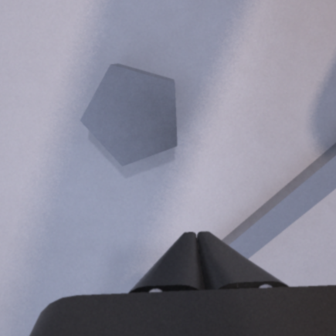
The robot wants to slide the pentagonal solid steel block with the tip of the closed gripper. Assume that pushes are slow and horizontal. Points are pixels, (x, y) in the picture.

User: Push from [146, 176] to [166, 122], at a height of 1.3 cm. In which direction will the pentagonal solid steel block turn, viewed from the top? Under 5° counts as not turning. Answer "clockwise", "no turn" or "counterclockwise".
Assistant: counterclockwise
